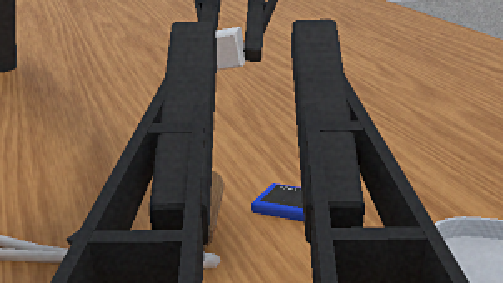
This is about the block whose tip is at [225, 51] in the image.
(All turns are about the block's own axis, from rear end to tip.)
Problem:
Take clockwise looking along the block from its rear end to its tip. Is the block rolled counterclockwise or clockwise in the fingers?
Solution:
clockwise

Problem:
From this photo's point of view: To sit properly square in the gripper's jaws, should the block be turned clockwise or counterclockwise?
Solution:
clockwise

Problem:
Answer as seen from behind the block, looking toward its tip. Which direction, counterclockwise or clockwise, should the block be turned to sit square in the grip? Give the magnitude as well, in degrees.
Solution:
counterclockwise, 11.7 degrees

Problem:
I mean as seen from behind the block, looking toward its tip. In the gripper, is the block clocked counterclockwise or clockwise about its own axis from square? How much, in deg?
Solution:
clockwise, 11.7 degrees

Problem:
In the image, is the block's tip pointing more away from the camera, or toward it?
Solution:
toward
